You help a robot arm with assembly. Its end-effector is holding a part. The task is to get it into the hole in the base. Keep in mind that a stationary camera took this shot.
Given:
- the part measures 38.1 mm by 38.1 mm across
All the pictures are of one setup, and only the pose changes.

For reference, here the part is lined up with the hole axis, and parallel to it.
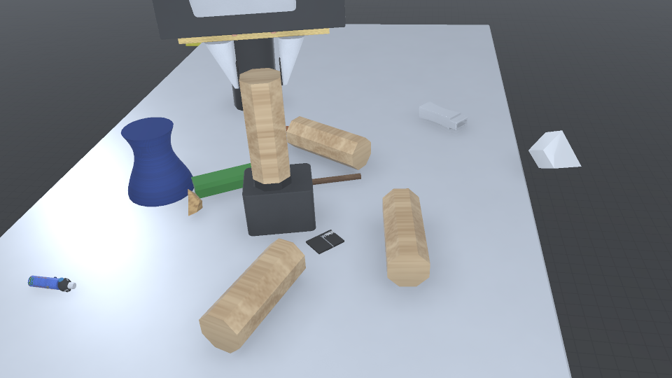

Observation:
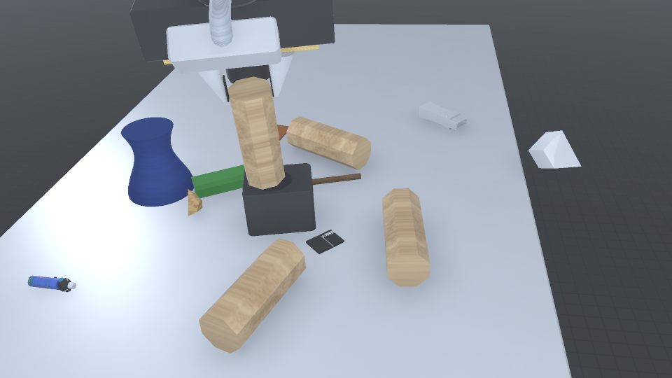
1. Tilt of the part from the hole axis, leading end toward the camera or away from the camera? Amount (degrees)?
Away, 10 deg
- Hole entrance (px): (272, 180)
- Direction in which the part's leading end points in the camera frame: [0.06, 0.73, 0.68]
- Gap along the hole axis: 4 mm

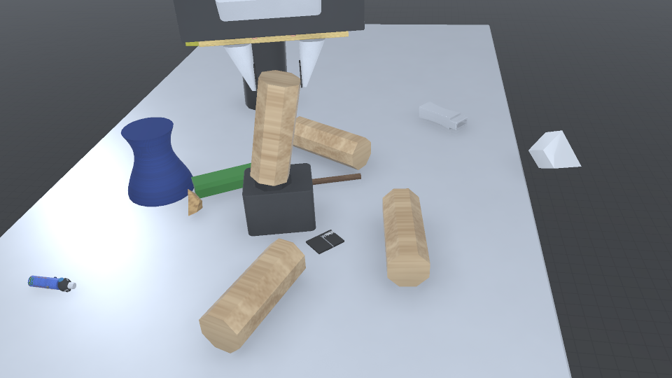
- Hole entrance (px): (272, 180)
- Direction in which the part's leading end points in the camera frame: [-0.15, 0.84, 0.53]
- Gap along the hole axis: 6 mm
